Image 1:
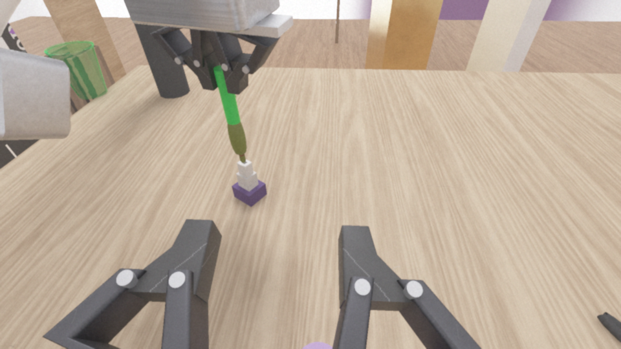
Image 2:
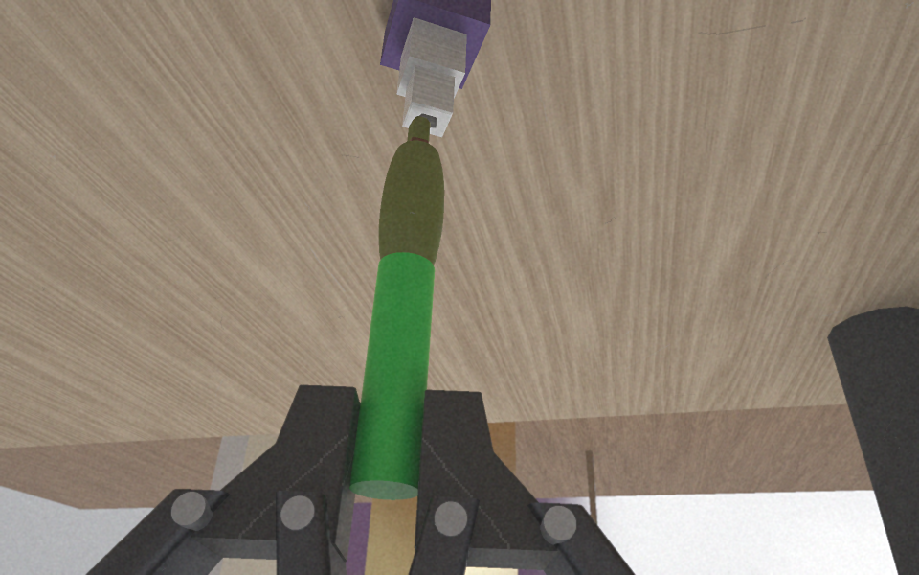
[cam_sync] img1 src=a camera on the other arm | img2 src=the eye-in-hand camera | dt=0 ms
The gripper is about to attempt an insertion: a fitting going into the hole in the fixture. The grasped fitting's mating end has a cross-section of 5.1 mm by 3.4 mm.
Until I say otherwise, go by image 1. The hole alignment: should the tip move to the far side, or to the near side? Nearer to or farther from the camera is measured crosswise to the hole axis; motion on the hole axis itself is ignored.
Far side

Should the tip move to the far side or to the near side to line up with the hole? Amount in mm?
Far side, 3.3 mm

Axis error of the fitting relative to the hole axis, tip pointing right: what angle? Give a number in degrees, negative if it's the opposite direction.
1.4

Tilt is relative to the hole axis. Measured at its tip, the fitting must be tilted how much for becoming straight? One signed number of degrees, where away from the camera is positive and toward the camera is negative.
-2.1°

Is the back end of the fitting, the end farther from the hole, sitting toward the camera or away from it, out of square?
Toward the camera

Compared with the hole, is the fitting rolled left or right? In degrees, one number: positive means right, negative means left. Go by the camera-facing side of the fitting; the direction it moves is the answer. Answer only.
2.7
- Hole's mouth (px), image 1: (244, 162)
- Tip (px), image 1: (243, 161)
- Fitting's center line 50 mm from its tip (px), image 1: (231, 112)
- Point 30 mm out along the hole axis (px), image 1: (238, 134)
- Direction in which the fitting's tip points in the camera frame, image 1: [0.02, 0.73, 0.68]
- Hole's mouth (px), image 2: (427, 121)
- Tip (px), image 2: (421, 120)
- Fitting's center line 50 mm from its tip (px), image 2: (403, 300)
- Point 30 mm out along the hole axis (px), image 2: (418, 220)
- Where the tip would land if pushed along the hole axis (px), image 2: (421, 110)
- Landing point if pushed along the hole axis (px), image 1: (243, 164)
